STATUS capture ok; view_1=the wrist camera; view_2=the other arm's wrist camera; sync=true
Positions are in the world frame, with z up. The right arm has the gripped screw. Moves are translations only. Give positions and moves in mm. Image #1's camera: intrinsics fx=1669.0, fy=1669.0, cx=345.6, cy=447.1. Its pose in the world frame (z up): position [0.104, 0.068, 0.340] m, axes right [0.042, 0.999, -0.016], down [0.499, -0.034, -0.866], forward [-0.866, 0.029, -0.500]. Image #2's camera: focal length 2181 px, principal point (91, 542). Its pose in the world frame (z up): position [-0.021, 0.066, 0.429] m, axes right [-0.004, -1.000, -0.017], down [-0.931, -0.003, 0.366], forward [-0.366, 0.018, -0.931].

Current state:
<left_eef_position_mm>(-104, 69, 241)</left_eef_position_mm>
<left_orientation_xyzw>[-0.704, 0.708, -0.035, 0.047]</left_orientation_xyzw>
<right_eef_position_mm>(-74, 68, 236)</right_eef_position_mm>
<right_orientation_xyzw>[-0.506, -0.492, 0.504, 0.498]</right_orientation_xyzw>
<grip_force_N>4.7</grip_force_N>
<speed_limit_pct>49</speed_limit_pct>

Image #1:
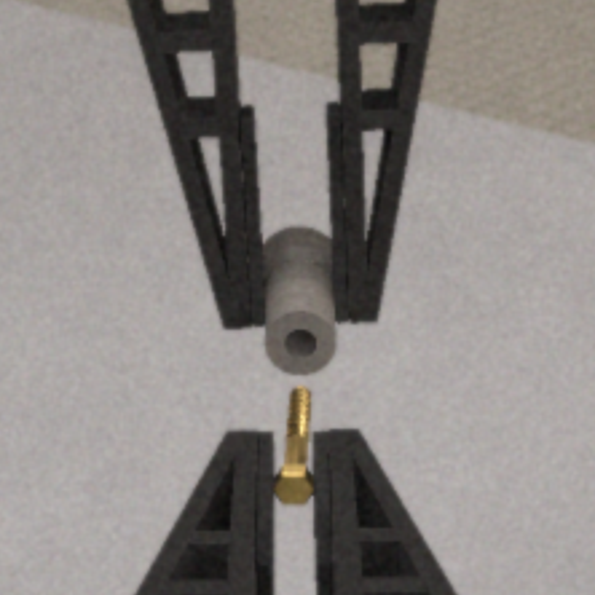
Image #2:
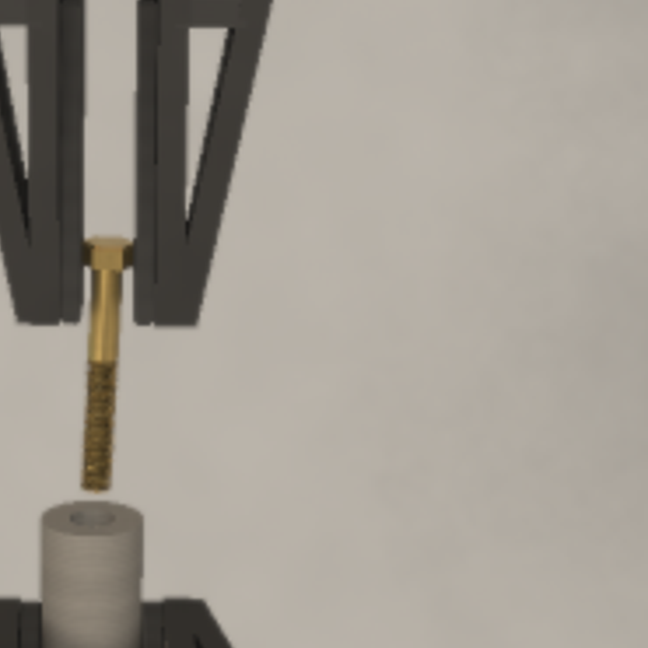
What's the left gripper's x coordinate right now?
-104 mm

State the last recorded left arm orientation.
[-0.704, 0.708, -0.035, 0.047]

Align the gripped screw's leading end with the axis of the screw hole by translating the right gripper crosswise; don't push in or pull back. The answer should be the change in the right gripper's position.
(0, 0, 8)
